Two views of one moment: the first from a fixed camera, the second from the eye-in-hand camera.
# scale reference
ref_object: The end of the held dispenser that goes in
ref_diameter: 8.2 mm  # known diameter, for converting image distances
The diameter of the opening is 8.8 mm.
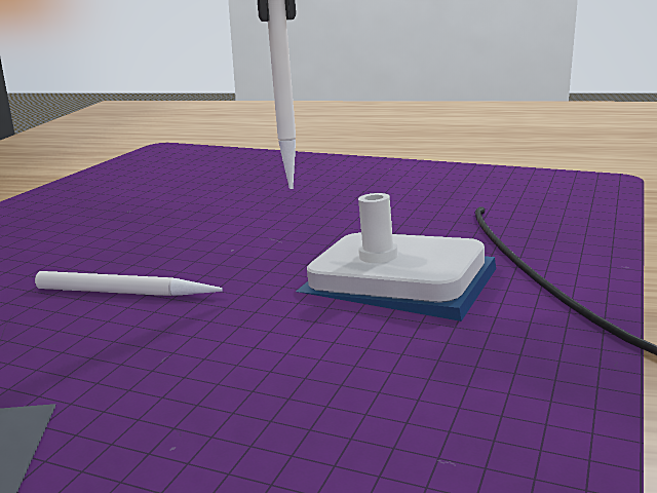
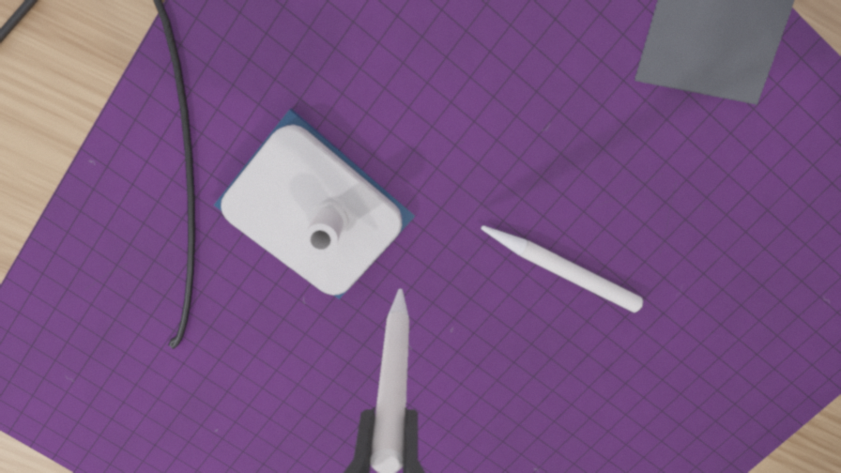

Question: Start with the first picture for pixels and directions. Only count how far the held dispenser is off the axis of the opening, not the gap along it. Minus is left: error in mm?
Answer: -37.8 mm
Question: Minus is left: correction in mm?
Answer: 37.8 mm
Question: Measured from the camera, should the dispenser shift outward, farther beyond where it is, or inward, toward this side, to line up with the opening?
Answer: Inward
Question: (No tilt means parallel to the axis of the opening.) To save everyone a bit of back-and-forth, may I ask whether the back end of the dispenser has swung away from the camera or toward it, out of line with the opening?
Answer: Away
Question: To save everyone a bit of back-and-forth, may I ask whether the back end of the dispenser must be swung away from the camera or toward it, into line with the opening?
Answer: Toward
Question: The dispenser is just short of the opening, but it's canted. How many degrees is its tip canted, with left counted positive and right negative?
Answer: +2°
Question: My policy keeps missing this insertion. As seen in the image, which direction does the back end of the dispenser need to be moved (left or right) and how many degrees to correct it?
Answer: Left, 2 degrees
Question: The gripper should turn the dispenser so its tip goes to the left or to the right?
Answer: So the tip goes to the right.
